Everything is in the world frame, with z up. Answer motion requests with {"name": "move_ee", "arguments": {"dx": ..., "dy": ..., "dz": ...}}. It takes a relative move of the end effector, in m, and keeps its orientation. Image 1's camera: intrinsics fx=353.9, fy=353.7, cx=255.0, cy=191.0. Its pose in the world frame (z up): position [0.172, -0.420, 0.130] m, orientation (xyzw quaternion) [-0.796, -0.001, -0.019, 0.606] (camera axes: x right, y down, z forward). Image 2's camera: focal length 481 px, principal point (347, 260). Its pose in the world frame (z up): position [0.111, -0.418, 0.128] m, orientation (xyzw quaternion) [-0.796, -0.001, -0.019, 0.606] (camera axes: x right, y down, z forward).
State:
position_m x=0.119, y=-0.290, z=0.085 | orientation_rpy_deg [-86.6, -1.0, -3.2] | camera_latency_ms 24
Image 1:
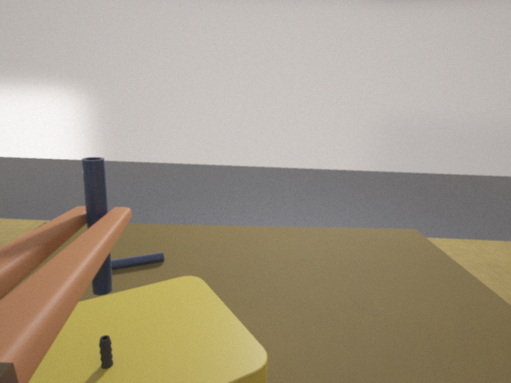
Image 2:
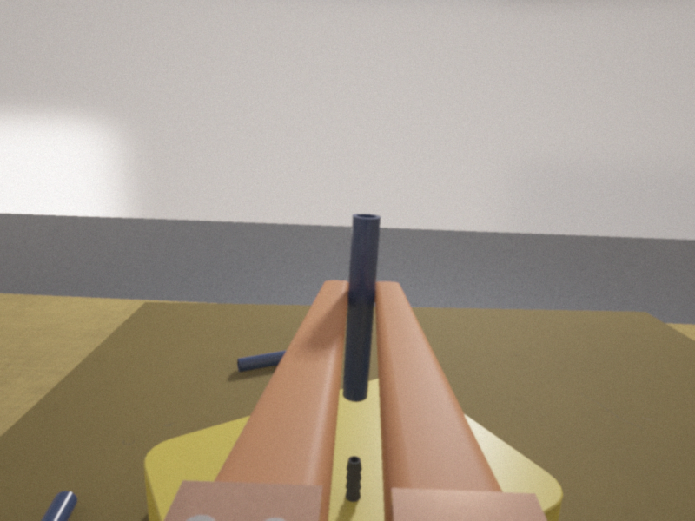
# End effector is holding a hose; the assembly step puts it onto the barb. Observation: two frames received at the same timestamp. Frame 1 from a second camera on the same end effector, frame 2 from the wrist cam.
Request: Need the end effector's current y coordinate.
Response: -0.290 m
